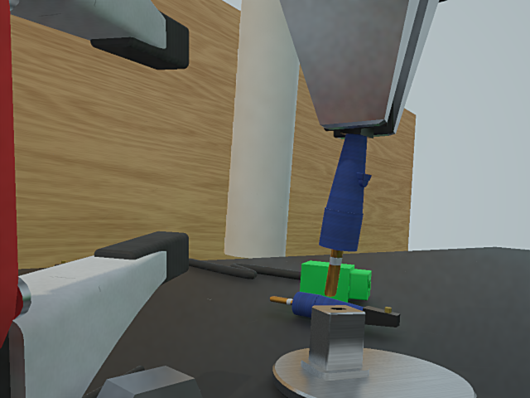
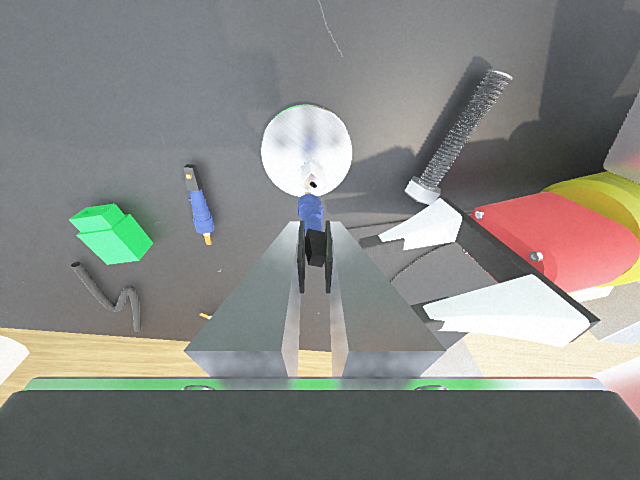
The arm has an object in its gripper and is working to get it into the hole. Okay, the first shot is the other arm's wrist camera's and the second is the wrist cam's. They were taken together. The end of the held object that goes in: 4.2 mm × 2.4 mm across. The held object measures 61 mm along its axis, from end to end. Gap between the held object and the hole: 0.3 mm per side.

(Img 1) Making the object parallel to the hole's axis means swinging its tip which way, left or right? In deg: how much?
Right, 6°

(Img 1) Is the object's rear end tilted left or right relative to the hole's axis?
Right

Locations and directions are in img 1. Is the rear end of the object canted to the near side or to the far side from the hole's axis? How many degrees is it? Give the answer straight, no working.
Near side, 4°

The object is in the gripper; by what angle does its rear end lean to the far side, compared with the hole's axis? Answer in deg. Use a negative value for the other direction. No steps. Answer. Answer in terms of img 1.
-4

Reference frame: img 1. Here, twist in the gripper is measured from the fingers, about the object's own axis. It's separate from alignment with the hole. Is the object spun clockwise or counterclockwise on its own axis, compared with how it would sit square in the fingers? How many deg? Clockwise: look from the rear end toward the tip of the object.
Hard to tell from this view: somewhere between 34° clockwise and 3° clockwise. I'd look again from closer, or from another side.

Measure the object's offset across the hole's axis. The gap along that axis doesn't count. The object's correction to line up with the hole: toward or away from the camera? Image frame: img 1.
Toward

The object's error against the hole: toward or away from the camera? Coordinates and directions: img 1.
Away

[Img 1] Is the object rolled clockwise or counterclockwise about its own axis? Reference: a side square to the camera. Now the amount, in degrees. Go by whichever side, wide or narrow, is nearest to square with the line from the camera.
Unclear from this view: somewhere between 42° clockwise and 10° clockwise. A closer look or another angle would help.

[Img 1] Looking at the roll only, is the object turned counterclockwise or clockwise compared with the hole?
Counterclockwise

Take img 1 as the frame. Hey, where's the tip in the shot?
(329, 295)

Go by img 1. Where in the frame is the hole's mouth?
(338, 308)

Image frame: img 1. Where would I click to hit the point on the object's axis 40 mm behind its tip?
(352, 158)

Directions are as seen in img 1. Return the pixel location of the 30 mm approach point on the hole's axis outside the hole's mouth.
(345, 201)

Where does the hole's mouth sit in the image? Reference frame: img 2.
(313, 184)

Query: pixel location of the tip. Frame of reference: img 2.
(308, 193)

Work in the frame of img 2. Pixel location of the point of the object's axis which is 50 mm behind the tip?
(314, 243)

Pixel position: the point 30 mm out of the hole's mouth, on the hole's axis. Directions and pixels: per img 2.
(315, 214)

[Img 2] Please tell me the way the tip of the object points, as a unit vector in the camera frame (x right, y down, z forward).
[-0.08, -0.54, 0.84]

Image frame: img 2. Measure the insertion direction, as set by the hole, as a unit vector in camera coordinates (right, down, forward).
[-0.03, -0.63, 0.77]

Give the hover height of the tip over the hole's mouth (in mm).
2.8 mm

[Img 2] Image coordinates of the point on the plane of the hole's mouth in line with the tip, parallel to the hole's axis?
(308, 190)

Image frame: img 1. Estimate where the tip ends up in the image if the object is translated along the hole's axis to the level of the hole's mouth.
(329, 305)
